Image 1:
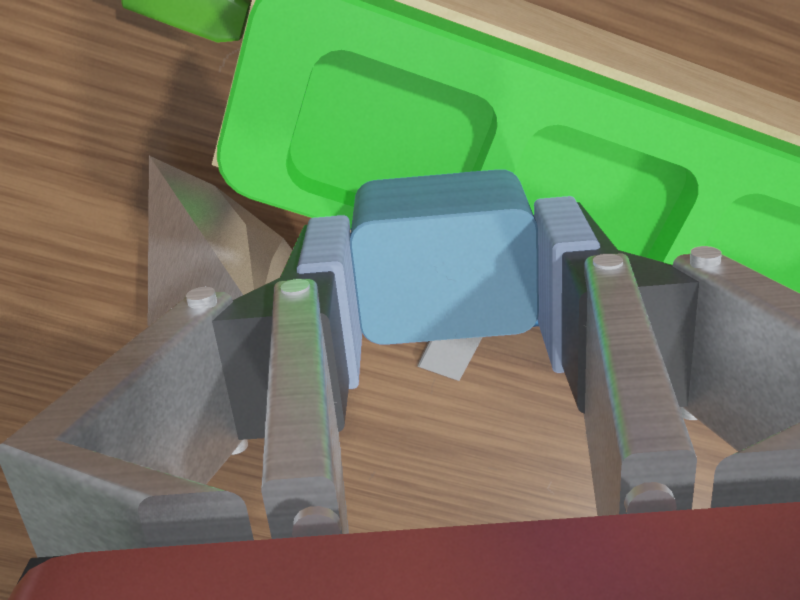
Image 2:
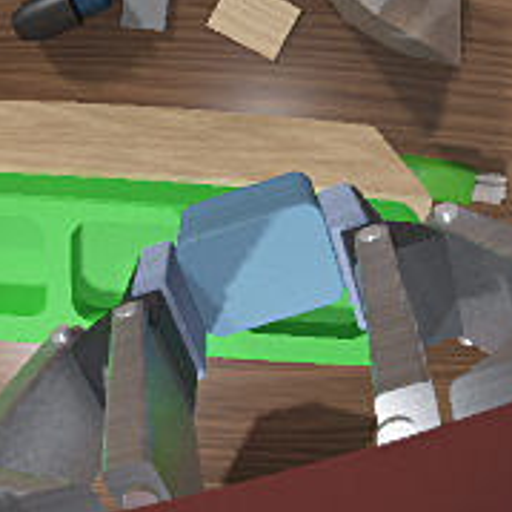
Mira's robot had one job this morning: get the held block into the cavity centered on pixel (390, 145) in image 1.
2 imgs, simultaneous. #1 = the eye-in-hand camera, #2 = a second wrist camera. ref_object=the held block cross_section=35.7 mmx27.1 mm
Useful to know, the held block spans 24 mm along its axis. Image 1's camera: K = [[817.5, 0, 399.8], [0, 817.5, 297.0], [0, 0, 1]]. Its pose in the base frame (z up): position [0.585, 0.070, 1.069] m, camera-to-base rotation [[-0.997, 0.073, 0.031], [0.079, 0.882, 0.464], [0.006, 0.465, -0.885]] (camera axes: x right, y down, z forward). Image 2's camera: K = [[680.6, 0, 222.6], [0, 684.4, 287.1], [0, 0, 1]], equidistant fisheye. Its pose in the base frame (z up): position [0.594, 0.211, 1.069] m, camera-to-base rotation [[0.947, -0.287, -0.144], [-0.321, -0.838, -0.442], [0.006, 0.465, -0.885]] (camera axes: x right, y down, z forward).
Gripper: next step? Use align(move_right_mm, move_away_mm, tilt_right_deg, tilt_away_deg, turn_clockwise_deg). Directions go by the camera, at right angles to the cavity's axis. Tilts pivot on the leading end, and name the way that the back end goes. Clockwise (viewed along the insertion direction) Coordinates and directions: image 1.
align(-9.4, -20.5, 0, 0, 24)
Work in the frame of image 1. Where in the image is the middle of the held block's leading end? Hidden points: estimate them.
[440, 232]
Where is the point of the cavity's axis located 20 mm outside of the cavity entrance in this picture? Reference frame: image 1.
[390, 177]
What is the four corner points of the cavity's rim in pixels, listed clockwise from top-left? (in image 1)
[319, 40], [507, 105], [453, 238], [278, 183]
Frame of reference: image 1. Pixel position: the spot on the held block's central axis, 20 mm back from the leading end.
[445, 272]
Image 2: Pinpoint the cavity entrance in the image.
[310, 288]
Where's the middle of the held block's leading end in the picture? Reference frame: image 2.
[256, 233]
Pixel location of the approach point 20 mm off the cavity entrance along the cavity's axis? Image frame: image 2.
[319, 325]
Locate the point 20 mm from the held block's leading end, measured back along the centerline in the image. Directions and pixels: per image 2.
[260, 266]
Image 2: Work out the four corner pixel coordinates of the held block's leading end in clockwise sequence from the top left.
[177, 210], [305, 168], [332, 256], [211, 294]
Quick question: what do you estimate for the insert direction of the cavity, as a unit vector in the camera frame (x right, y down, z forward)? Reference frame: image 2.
[-0.01, -0.47, 0.89]
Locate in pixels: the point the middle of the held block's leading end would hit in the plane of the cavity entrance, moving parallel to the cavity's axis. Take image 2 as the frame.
[256, 233]
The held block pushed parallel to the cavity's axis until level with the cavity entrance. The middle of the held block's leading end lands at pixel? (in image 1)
[440, 232]
